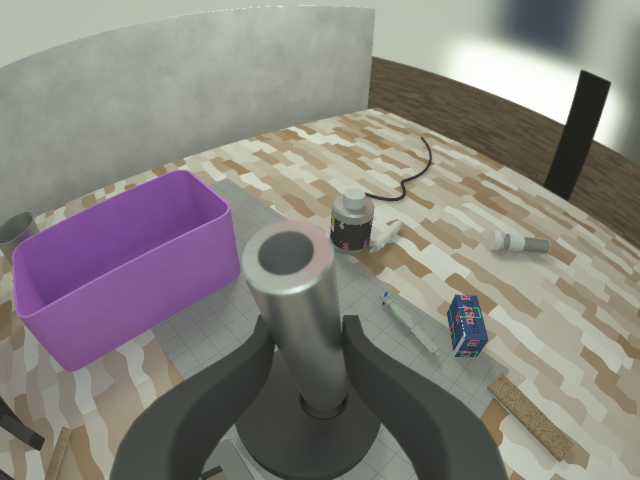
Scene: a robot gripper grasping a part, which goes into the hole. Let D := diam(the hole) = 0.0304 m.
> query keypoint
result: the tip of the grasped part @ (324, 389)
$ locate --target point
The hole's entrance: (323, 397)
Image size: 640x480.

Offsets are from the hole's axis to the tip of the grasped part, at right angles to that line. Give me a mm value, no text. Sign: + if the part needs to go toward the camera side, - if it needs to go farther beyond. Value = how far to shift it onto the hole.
-6.3
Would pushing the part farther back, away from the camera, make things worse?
No
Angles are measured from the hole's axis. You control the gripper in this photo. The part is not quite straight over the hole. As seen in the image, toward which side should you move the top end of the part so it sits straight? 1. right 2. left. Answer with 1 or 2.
1
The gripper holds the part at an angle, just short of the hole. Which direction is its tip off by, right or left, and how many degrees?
Right, 6.2 degrees
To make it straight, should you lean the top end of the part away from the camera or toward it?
away
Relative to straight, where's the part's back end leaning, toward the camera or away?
It's leaning toward the camera.
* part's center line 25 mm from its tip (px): (320, 376)
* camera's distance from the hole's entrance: 24.3 cm
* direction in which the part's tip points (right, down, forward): [0.09, 0.66, 0.74]
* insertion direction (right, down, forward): [-0.03, 0.77, 0.64]
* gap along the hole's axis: 27.1 mm
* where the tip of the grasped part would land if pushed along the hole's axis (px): (322, 405)
